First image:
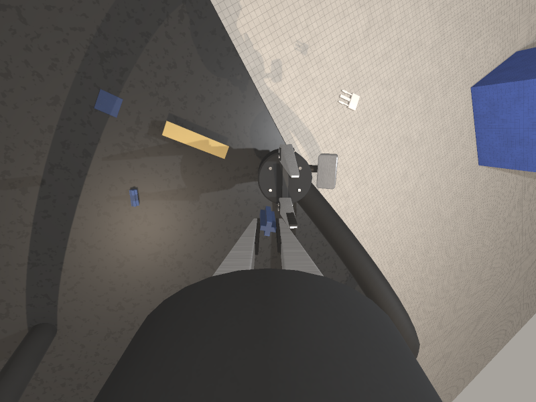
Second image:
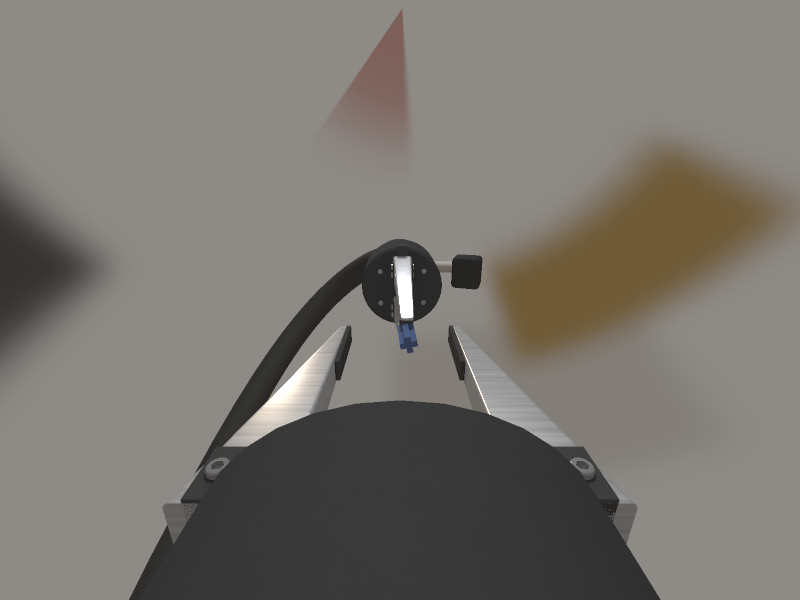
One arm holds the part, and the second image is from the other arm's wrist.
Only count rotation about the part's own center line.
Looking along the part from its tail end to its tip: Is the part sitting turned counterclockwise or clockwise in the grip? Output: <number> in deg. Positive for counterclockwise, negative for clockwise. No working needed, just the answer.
-11
